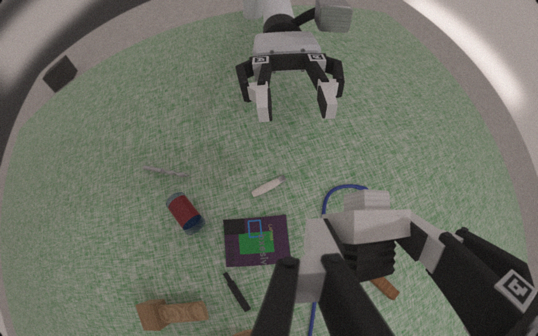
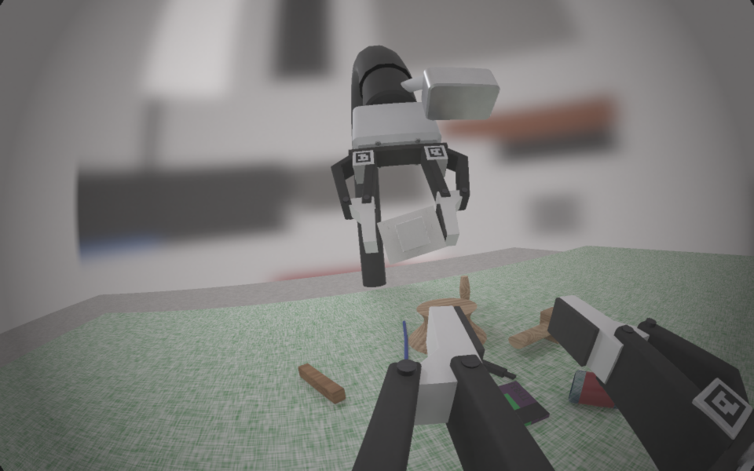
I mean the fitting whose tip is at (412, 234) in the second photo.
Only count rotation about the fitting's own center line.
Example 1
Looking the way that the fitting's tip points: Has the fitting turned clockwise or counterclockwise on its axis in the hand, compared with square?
Clockwise
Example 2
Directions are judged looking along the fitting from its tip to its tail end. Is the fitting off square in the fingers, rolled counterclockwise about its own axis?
Yes
